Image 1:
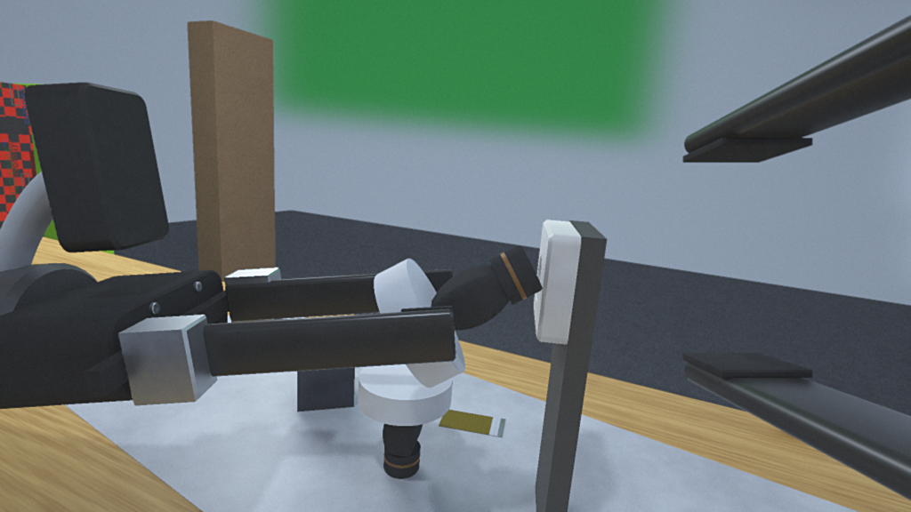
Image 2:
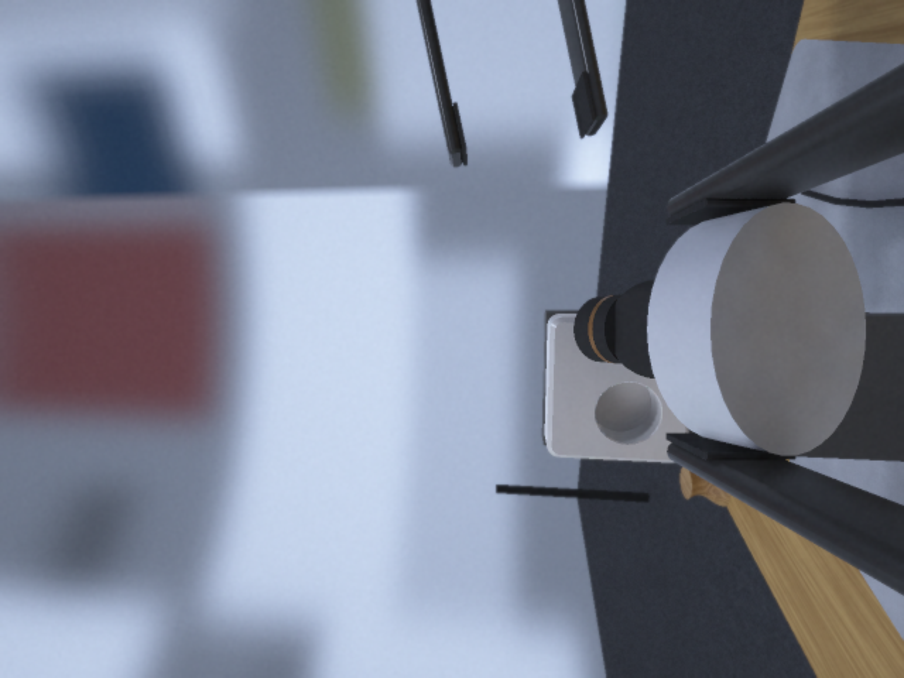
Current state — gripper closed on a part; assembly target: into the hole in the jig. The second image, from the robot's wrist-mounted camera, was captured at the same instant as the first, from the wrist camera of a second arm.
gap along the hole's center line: 6 mm
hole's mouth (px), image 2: (628, 413)
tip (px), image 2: (598, 329)
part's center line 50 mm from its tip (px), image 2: (733, 329)
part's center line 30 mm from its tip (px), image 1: (472, 296)

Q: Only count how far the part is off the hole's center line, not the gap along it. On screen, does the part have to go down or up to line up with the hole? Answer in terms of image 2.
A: Down

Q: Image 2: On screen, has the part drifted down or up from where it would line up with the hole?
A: Up
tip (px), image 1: (531, 266)
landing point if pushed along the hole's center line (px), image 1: (544, 268)
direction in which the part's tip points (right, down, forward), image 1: [0.89, -0.45, -0.07]
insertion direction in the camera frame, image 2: [0.13, -0.14, 0.98]
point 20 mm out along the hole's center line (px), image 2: (643, 432)
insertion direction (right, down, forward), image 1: [0.99, 0.10, -0.10]
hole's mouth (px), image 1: (538, 278)

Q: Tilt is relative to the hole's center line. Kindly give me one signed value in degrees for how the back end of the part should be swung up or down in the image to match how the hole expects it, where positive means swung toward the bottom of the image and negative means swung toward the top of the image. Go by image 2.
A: +8°

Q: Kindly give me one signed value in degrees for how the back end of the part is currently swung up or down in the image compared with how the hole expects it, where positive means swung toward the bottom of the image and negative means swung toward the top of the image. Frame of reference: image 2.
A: -8°

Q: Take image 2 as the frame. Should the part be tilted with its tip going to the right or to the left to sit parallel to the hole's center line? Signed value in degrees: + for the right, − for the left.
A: 31

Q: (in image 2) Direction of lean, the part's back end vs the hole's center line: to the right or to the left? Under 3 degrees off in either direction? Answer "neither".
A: right
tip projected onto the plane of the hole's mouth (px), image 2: (595, 326)

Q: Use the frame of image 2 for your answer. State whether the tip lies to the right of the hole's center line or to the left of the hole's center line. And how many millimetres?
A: left, 13 mm
